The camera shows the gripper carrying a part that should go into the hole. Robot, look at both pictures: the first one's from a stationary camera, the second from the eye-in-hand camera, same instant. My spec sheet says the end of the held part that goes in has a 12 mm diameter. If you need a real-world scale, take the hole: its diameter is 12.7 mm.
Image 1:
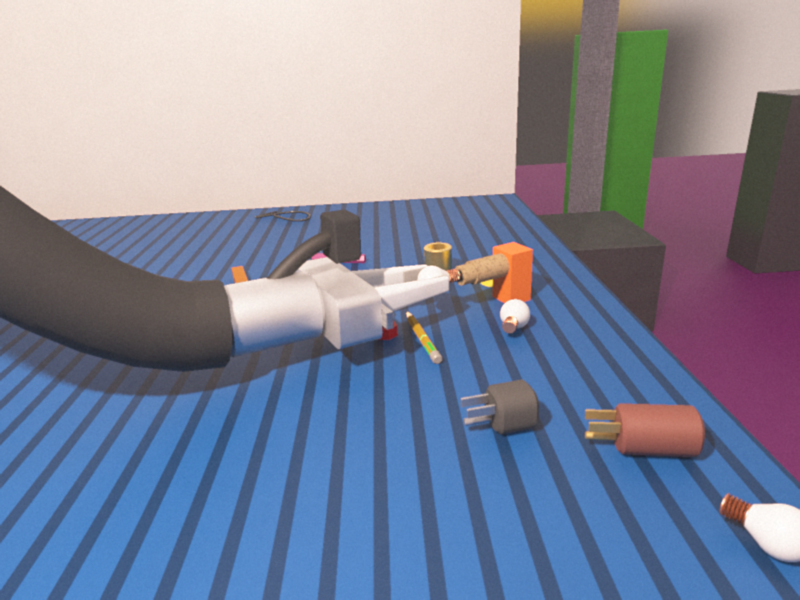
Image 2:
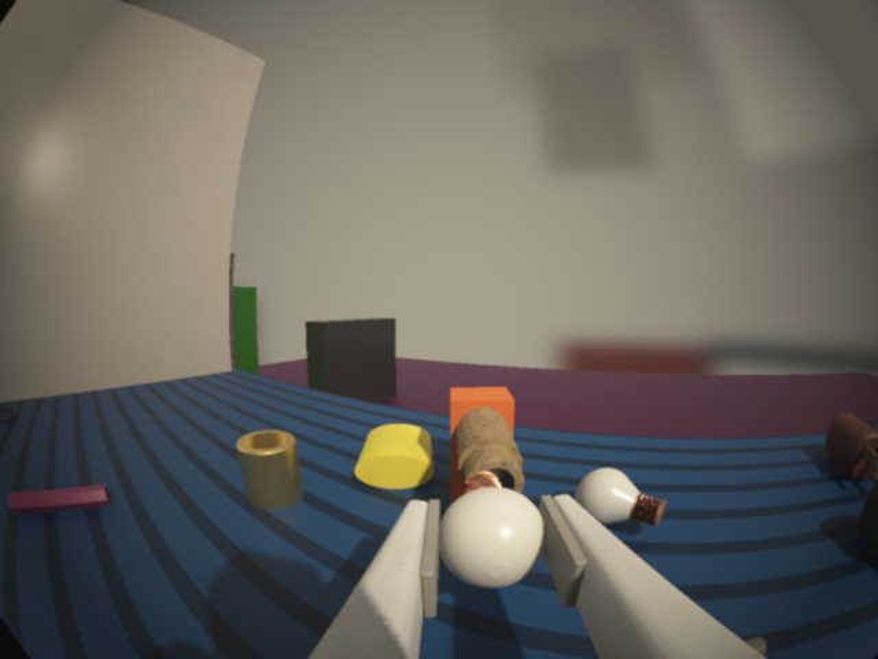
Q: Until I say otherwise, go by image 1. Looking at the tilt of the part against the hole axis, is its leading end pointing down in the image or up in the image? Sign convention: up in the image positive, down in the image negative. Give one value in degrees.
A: -2
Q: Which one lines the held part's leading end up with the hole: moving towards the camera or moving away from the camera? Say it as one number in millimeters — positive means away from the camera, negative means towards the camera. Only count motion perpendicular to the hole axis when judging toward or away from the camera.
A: -3.7
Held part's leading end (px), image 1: x=456, y=275
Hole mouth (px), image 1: x=459, y=275
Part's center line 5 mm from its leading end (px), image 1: x=452, y=275
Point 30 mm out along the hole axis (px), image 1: x=431, y=283
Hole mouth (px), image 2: x=495, y=485
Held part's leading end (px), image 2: x=482, y=487
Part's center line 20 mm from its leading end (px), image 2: x=488, y=521
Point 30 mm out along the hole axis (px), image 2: x=509, y=545
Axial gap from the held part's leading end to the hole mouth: 0.4 mm
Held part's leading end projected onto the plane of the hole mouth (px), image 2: x=482, y=486
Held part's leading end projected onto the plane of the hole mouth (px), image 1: x=457, y=274
